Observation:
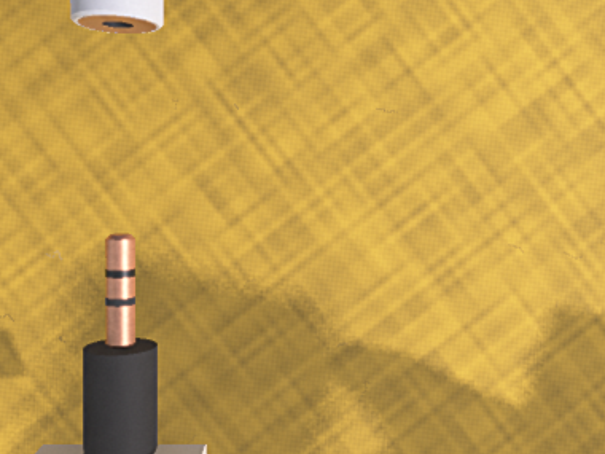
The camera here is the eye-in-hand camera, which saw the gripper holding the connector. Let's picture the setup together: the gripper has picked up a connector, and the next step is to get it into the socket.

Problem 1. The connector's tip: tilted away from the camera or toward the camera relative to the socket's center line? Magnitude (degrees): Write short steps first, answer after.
Tip at [120, 234]
20 mm back along its center line: [120, 393]
If it were straight, that would be at [121, 395]
The difference has a component of 2.2 px away from the camera
At about 2.08 px/mm, that's 2.2 / 2.08 = 1.1 mm
Its rear end leans asin(1.1 / 20) = 3° that way, so its tip points toward the camera
Final answer: 3° toward

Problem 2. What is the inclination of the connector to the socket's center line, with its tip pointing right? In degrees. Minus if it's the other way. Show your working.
Tip at [120, 234]
20 mm back along its center line: [120, 393]
If it were straight, that would be at [121, 395]
The difference has a component of 0.6 px left
At about 8.54 px/mm, that's 0.6 / 8.54 = 0.1 mm
Its rear end leans asin(0.1 / 20) = 0° that way
Final answer: 0

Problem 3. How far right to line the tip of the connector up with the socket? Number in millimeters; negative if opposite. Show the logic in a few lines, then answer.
Tip at [120, 234], socket at [117, 24]
Gap along the axis ≈ 25.7 mm
Pushed straight in, it lands at [119, 25]
Its miss has a component of 1.6 px right
Scale that way ≈ 8.68 px/mm
Offset = 1.6 / 8.68 = 0.2 mm
Final answer: -0.2

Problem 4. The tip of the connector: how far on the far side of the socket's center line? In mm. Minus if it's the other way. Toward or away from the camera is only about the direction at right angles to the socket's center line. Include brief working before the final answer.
Tip at [120, 234], socket at [117, 24]
Gap along the axis ≈ 25.7 mm
Pushed straight in, it lands at [119, 25]
Its miss has a component of 0.8 px away from the camera
Scale that way ≈ 1.86 px/mm
Offset = 0.8 / 1.86 = 0.4 mm
Final answer: 0.4
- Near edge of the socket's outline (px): [117, 21]
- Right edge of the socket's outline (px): [133, 25]
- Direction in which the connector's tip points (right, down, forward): [0.02, -1.00, -0.06]
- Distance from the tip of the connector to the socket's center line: 0.5 mm
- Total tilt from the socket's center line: 3°
